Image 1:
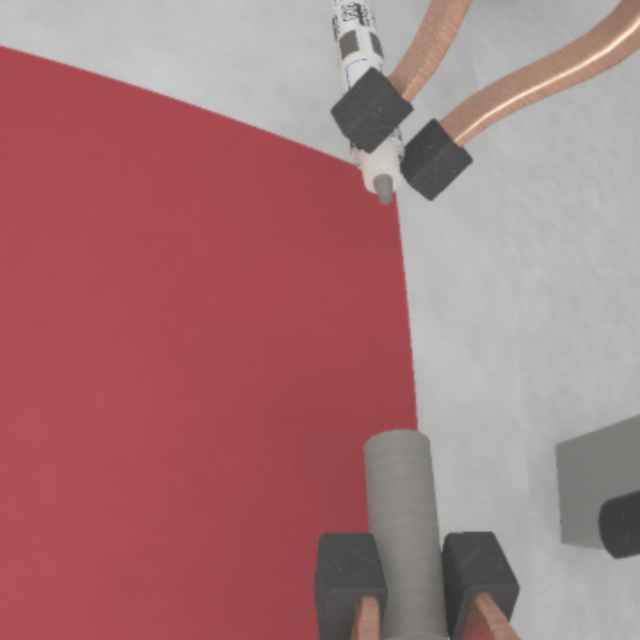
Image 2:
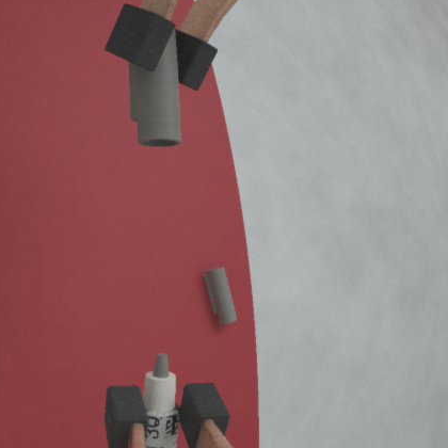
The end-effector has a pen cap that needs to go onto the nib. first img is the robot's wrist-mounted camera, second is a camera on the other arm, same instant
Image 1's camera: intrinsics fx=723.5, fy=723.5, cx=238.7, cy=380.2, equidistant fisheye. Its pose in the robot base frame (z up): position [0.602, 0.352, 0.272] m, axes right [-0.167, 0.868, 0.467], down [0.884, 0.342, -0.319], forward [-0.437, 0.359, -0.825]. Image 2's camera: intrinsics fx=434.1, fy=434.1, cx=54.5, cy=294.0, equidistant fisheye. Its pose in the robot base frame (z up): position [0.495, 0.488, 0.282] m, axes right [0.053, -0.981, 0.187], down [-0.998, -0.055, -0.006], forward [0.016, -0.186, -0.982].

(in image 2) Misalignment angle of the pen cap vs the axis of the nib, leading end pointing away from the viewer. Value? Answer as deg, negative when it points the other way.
0
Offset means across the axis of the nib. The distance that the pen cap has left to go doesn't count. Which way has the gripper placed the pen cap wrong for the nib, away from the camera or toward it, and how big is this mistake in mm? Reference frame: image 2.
Away from the camera, 5.6 mm.
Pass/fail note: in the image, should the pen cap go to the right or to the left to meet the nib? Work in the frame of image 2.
To the right
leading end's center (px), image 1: (396, 444)
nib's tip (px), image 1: (385, 199)
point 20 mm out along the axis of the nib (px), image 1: (395, 259)
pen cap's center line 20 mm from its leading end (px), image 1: (404, 537)
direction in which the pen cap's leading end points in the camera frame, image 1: [0.02, -0.85, 0.53]
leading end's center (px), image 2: (159, 143)
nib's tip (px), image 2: (162, 354)
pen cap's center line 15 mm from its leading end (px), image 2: (157, 98)
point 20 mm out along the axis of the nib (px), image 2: (165, 290)
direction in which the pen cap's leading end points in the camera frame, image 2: [0.00, 0.99, 0.15]
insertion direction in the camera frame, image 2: [0.00, 0.99, 0.15]
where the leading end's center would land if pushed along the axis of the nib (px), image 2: (155, 349)
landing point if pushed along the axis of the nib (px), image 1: (370, 213)
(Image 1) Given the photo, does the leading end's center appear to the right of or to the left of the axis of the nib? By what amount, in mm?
4.3 mm left
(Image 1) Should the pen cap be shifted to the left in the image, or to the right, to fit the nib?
It should be shifted to the right.
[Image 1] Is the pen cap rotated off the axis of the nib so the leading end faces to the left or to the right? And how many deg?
0°
